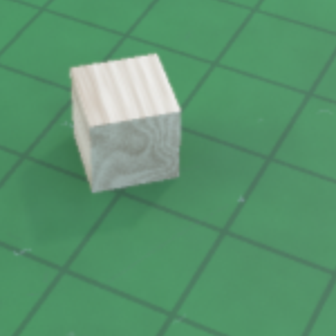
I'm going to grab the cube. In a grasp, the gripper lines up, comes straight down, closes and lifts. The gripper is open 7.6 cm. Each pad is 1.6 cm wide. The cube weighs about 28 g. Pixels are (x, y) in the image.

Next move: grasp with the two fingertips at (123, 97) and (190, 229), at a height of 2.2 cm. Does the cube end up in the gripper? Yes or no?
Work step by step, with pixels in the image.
Way in: a finger hits the cube at (100, 75).
Answer: No
